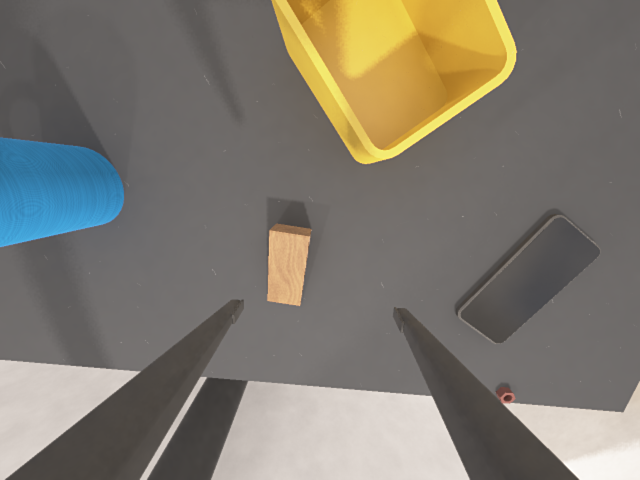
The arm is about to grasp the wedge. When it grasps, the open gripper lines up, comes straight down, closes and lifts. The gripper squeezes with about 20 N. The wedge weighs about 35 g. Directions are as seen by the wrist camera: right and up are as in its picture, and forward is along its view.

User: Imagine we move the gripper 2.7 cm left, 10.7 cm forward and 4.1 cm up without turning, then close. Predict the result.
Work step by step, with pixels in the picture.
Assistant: Open fingertips: (250, 233) and (332, 237)
Their height above the table: 1.7 cm
Way in: clear.
The fingers overlap it by 1.5 cm from their tips.
Width at the pads: 3.7 cm
Once gripped, the pads press on it about 5° from head-on.
Weight: about 35 g
Center of mass: (288, 258), 2.6 cm horizontally from the middle of where it's gripped
The pads can hold that.
Answer: It's held firmly, and lifts cleanly.

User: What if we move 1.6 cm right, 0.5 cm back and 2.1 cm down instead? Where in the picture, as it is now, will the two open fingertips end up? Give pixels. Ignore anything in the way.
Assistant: (272, 346) and (427, 355)

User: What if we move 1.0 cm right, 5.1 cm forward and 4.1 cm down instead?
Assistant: (278, 340) and (386, 345)
